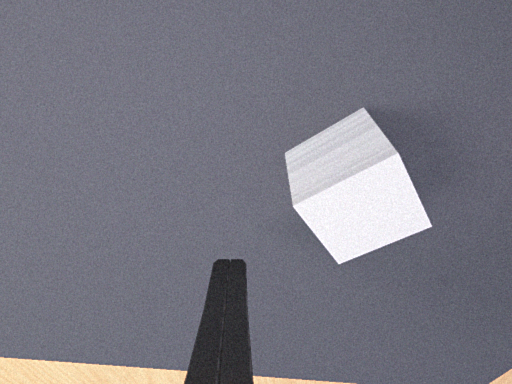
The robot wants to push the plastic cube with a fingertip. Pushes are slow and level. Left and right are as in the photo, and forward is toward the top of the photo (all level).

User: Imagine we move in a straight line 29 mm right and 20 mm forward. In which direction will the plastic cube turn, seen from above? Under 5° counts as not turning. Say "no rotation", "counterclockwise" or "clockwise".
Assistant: no rotation
